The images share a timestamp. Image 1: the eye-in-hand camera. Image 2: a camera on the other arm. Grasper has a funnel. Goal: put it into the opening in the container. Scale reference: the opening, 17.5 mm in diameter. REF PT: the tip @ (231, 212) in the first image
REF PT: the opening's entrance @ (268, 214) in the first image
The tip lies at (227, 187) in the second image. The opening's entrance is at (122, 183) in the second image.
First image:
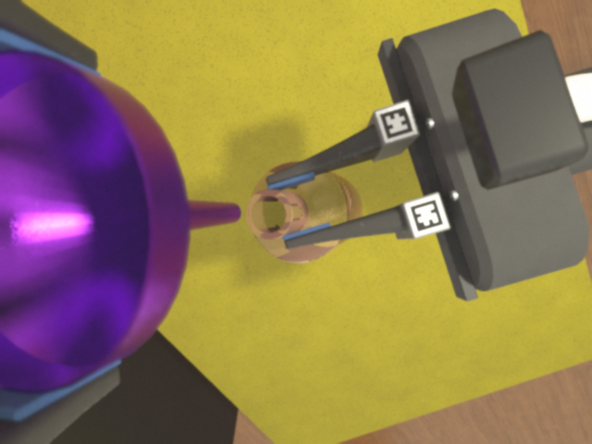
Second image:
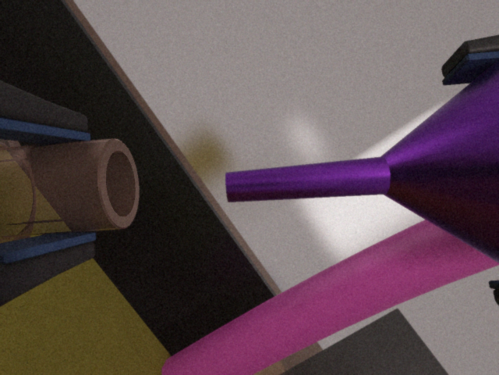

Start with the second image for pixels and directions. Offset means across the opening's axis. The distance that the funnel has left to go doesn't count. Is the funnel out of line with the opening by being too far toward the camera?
No
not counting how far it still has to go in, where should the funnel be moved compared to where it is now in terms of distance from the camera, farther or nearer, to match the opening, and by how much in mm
nearer, 5.1 mm
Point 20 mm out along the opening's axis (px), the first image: (252, 215)
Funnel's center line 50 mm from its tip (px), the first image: (151, 217)
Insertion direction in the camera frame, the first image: [0.27, -0.05, 0.96]
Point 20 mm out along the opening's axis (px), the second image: (197, 178)
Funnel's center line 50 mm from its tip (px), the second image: (408, 173)
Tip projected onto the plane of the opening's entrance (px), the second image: (131, 194)
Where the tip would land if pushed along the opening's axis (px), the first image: (256, 211)
